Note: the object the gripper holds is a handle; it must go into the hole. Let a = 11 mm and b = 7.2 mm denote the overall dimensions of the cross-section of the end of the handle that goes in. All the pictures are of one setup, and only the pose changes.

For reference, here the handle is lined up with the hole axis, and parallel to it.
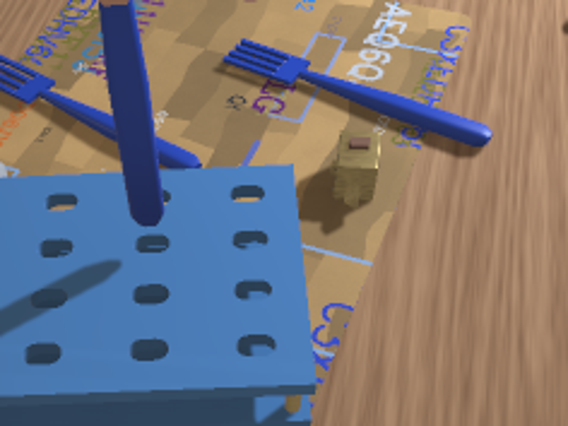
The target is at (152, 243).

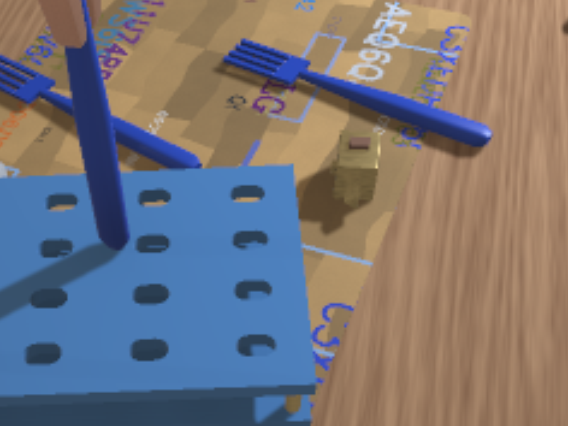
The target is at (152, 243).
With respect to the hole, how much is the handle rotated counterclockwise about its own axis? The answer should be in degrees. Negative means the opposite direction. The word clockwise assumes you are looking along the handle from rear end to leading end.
-30

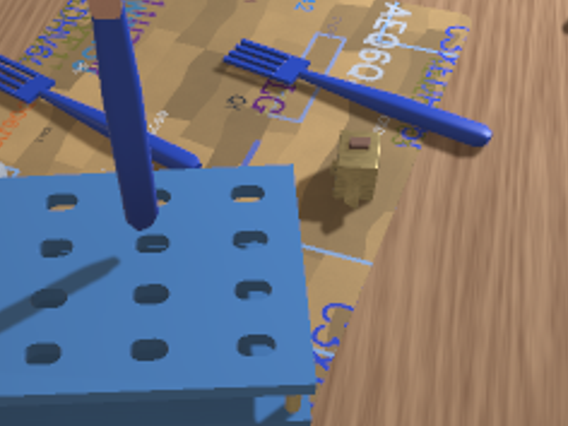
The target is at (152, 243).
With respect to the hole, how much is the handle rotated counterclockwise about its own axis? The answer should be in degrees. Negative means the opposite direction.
28

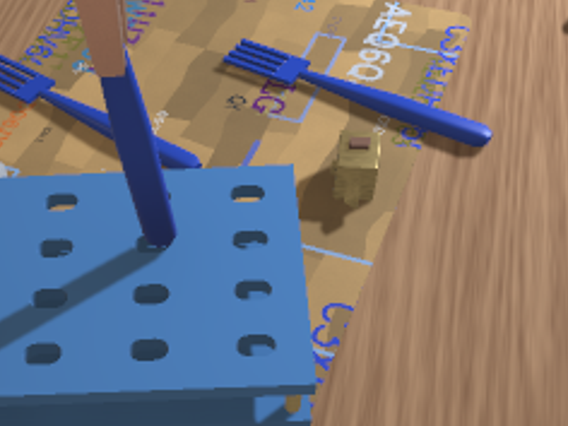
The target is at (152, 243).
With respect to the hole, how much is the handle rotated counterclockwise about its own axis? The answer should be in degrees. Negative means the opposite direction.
0

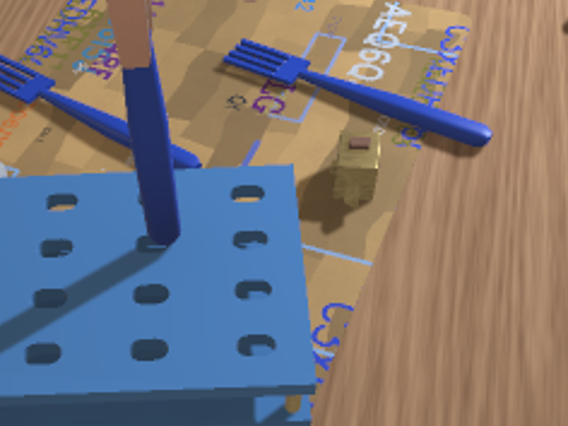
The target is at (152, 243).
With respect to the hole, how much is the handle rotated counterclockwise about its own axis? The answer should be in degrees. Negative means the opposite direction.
5

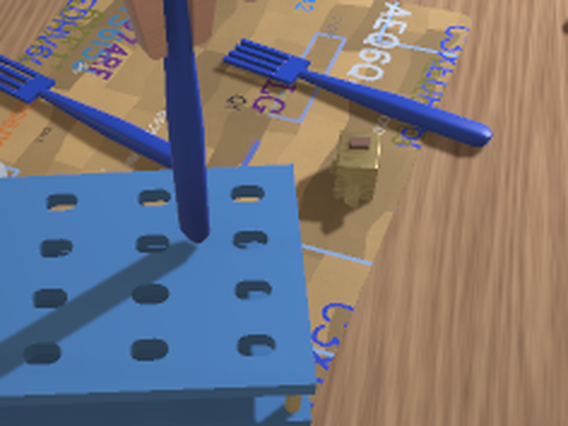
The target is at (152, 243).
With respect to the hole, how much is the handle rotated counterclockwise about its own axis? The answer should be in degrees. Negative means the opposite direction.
-42

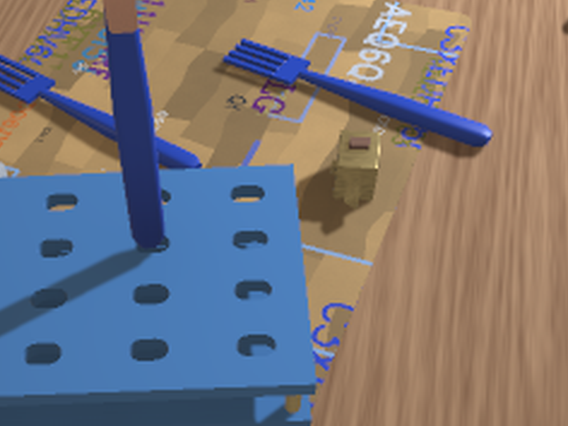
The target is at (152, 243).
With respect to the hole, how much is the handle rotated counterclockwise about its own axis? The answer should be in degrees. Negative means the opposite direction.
1
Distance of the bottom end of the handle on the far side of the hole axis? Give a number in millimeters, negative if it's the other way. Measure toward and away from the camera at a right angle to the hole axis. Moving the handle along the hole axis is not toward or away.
-1.8

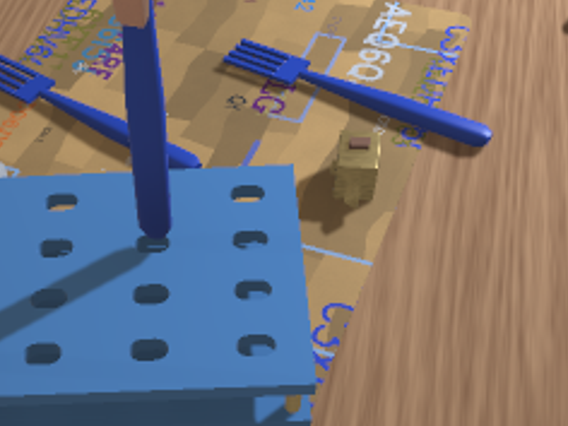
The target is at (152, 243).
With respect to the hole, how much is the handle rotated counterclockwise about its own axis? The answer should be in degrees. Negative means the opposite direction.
-16
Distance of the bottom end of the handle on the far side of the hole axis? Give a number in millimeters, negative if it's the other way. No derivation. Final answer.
0.3
